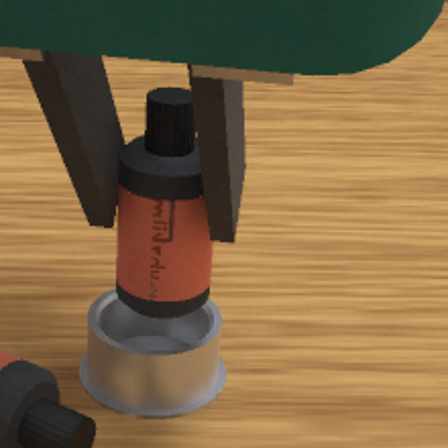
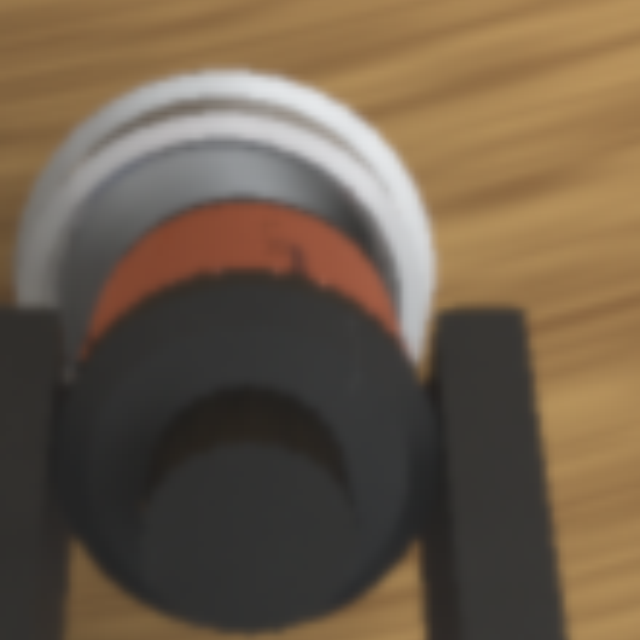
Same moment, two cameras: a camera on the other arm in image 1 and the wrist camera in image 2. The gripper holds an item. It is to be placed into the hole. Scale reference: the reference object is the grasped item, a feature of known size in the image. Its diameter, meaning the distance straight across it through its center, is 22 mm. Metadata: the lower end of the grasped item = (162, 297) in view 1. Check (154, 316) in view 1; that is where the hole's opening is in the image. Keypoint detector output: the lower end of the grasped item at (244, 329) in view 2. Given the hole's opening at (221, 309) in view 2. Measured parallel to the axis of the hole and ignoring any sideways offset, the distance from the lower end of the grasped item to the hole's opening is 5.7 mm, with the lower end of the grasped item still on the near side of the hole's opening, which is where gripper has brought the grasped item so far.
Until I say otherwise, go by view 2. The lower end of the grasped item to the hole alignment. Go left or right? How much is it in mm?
Left, 1.7 mm

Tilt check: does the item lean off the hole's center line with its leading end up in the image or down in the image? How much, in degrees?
0°
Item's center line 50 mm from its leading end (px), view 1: (171, 97)
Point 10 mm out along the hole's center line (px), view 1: (156, 280)
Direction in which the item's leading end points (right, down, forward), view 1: [-0.04, 0.90, 0.44]
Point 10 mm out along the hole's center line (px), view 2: (220, 337)
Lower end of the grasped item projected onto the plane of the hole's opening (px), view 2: (244, 313)
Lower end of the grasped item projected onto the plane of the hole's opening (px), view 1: (161, 318)
